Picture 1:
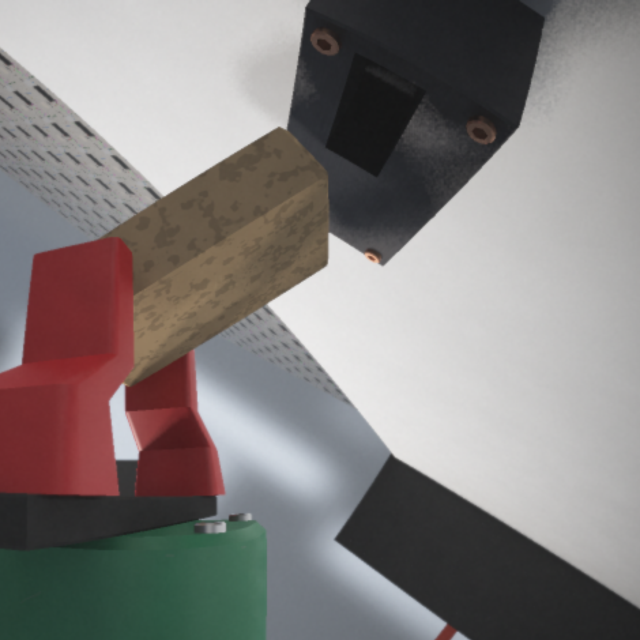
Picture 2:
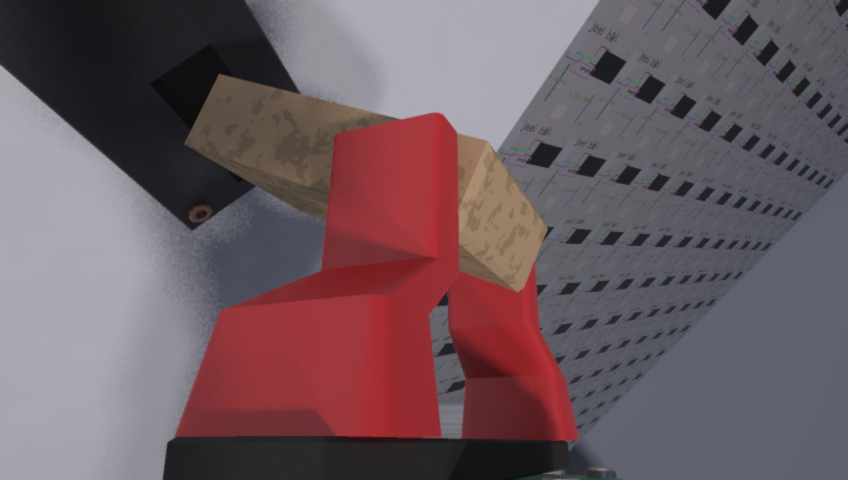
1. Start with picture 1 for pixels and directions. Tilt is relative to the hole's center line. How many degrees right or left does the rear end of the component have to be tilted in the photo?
26° right.
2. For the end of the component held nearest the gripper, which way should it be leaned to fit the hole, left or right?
right
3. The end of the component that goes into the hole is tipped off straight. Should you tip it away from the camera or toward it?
away
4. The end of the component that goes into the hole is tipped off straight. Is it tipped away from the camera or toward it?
toward
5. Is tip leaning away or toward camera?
toward
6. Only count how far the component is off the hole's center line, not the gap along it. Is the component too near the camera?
No
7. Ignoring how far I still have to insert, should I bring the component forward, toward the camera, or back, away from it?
I should bring it forward.
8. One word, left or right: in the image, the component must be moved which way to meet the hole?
right
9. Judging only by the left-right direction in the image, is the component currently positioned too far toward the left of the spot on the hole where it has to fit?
Yes
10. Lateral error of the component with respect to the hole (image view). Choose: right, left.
Left
